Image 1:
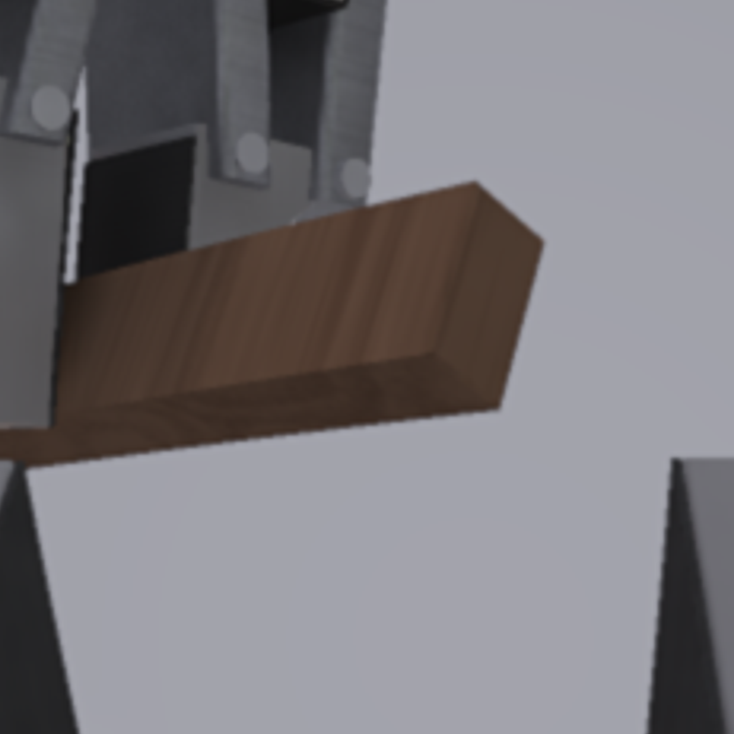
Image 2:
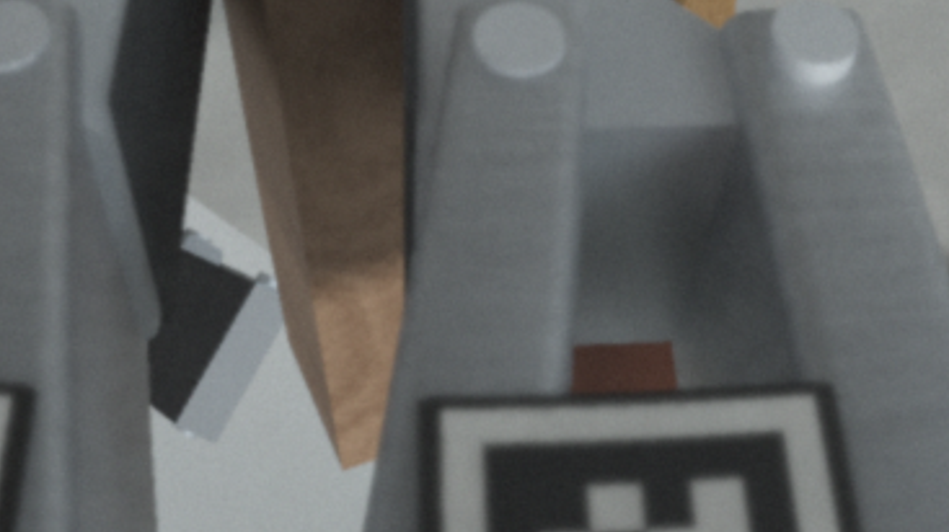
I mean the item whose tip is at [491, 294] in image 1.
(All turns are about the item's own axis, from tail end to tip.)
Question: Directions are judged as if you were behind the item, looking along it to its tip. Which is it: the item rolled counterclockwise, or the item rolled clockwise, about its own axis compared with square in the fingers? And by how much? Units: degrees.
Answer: Counterclockwise, 21°
